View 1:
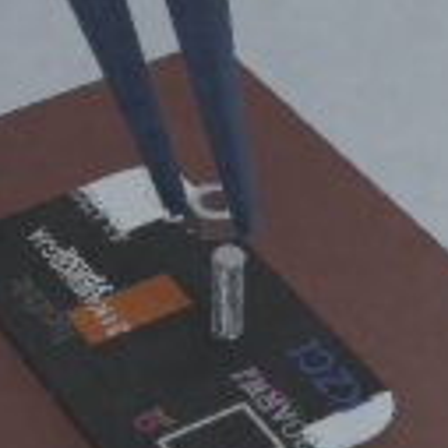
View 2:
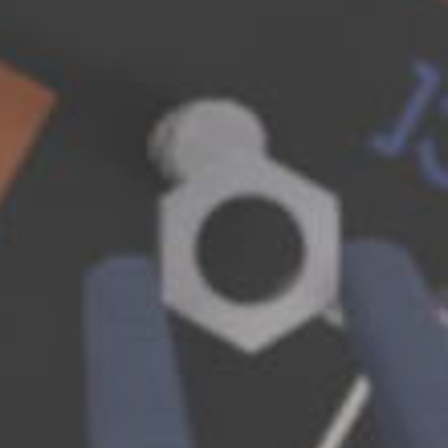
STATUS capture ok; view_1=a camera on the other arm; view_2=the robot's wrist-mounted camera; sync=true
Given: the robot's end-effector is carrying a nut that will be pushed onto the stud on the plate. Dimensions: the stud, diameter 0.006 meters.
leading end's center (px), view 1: [214, 224]
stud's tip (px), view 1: [228, 255]
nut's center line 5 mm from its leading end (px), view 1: [216, 201]
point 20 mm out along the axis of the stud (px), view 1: [230, 168]
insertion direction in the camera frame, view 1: [0.05, 0.68, 0.73]
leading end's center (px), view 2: [238, 250]
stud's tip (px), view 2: [218, 147]
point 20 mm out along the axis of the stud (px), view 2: [252, 149]
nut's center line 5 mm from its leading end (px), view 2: [250, 250]
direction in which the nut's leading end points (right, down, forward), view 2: [-0.07, 0.03, 1.00]
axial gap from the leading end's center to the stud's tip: 11.6 mm
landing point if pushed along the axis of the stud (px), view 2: [219, 241]
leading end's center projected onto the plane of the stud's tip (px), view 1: [214, 273]
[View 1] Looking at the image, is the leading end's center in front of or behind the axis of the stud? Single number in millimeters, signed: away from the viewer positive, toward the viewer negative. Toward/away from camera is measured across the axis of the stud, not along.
-5.2
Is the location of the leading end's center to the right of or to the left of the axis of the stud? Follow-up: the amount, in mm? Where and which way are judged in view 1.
2.6 mm left
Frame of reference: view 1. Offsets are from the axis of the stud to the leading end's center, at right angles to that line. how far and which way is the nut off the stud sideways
2.6 mm left
